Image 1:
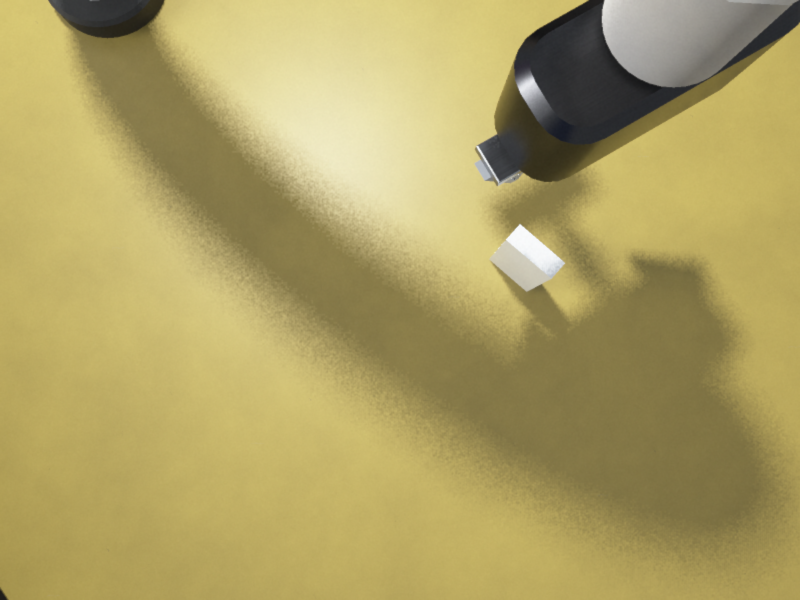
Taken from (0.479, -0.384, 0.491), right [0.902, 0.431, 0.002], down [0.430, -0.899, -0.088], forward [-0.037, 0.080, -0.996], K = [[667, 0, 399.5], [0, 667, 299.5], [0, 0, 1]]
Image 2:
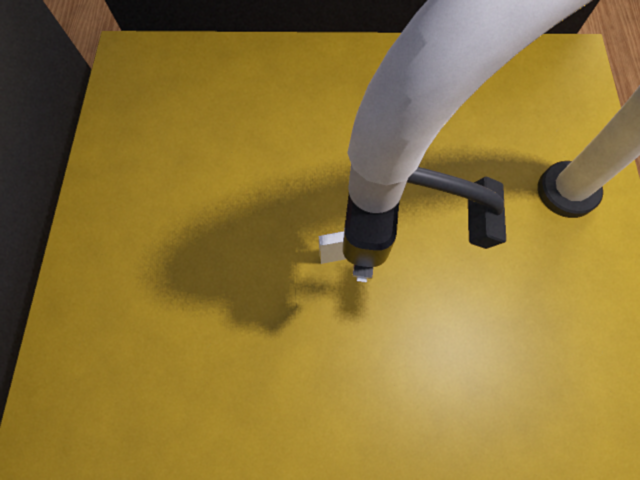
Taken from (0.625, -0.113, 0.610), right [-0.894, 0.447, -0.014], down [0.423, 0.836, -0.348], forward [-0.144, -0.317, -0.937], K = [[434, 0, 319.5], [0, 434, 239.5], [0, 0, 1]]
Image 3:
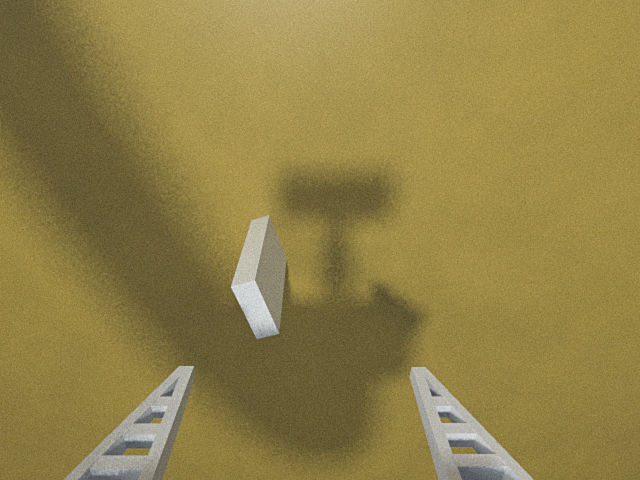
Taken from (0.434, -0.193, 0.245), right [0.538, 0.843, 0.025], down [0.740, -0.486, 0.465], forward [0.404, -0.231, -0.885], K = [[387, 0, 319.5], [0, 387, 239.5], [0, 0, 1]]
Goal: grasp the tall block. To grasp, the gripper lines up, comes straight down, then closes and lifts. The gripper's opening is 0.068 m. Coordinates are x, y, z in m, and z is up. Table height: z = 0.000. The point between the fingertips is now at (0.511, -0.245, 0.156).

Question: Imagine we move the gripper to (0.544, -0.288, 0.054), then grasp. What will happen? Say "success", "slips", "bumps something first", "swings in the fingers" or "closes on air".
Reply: success

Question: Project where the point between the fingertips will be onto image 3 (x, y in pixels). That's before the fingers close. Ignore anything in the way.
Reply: (277, 303)

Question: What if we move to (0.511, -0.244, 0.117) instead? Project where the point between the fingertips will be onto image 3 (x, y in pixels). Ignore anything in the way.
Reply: (306, 296)

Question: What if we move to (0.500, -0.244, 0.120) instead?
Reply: (291, 280)

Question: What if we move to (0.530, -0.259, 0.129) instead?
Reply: (300, 360)

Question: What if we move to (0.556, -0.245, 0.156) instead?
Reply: (371, 444)

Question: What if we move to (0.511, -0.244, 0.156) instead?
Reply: (305, 370)

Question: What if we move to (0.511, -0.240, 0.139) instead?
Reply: (315, 328)

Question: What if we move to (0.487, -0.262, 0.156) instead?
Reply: (211, 346)
